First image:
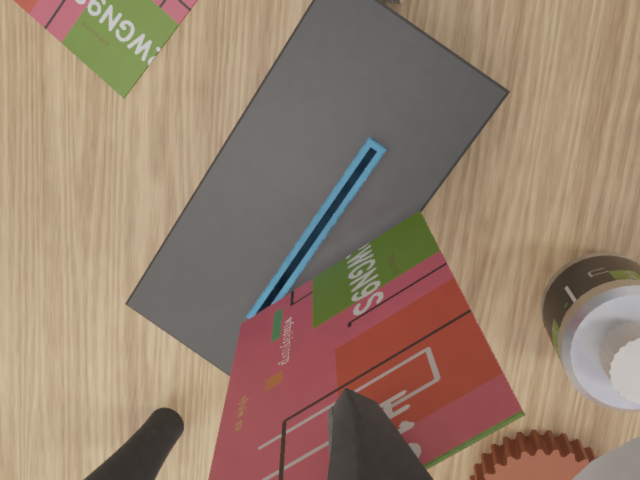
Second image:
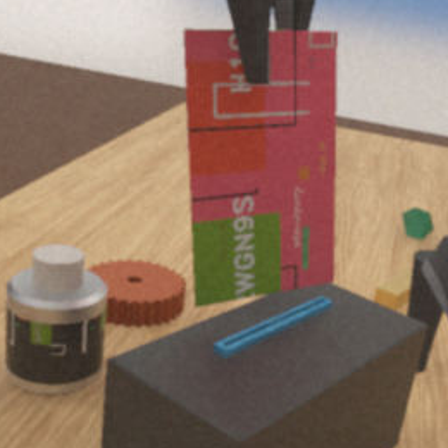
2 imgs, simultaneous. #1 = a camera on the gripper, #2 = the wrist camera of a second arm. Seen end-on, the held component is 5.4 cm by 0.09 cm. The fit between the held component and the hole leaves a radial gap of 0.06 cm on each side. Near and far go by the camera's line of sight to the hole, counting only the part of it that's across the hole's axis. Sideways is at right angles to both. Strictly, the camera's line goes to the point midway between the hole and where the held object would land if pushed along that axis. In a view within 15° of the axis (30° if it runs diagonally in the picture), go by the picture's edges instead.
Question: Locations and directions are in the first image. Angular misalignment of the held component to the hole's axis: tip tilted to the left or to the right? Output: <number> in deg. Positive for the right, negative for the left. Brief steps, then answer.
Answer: Tip at (329, 269)
50 mm back along its center line: (335, 372)
If it were straight, that would be at (291, 344)
The difference has a component of 53.4 px to the right
At about 5.51 px/mm, that's 53.4 / 5.51 = 9.7 mm
Its tail end leans asin(9.7 / 50) = 11° that way, so its tip points to the left
Answer: -11
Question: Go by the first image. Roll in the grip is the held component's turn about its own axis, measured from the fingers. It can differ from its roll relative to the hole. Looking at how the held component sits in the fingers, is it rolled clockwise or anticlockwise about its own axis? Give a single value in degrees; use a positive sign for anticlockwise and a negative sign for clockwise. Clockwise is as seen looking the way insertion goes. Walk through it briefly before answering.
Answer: Across its tip, its midline runs from (246, 322) to (415, 214)
Square in the fingers, that would run from (281, 349) to (380, 183)
So it's rolled about 27° clockwise
Answer: -27
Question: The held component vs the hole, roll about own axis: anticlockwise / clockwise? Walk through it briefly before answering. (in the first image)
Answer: Across its tip, its midline runs from (246, 322) to (415, 214)
Matched to the hole, that would run from (274, 345) to (387, 187)
So it's rolled about 22° clockwise
Answer: Clockwise
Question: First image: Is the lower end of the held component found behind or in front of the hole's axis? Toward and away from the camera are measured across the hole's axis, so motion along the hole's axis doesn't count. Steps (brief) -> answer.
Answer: The first image: tip at (329, 269), hole at (313, 237)
The second image: tip at (268, 293), hole at (278, 320)
Let g be the gap along the axis, d the offset away from the first image's camera, and s the offset to the right in the first image
s ≈ 7.8 mm
In the first image it looks 4.3 mm out along the axis: 0.28 g + 0.96 d - 0.08 s = 4.3
In the second image it looks 8.3 mm out along the axis: 0.89 g + 0.39 d + 0.22 s = 8.3
Solving: g = 5.9 mm, d = 3.4 mm
Answer: Behind
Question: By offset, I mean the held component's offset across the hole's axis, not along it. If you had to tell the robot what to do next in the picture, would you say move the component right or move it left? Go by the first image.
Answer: I'd say move it left.
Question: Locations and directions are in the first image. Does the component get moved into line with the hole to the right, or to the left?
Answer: left
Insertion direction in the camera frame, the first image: [0.15, -0.23, 0.96]
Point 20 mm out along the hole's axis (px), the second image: (287, 266)
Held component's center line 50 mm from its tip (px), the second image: (266, 146)
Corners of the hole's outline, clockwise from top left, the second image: (222, 343), (321, 298), (326, 300), (227, 346)
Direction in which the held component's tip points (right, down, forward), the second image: [0.00, 0.96, 0.28]
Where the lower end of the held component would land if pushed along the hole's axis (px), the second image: (265, 309)
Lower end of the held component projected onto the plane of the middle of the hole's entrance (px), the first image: (332, 263)
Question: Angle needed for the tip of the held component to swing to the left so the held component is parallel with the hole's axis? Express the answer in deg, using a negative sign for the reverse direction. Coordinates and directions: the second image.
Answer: 9
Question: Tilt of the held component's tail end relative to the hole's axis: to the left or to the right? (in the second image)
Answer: Left
